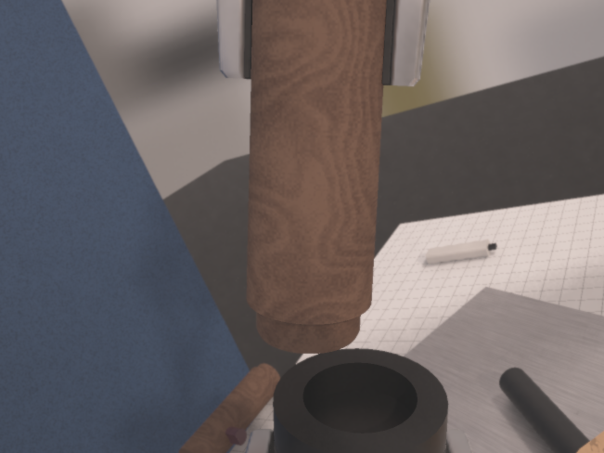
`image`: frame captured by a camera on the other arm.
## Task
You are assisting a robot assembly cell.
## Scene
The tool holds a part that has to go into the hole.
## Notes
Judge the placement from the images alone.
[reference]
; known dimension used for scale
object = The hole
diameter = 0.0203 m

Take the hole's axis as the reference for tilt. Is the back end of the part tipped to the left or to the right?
right

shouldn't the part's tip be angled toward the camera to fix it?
no

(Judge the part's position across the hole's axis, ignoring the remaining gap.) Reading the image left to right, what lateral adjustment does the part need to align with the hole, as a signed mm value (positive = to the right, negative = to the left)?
+9 mm

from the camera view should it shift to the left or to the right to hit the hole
to the right
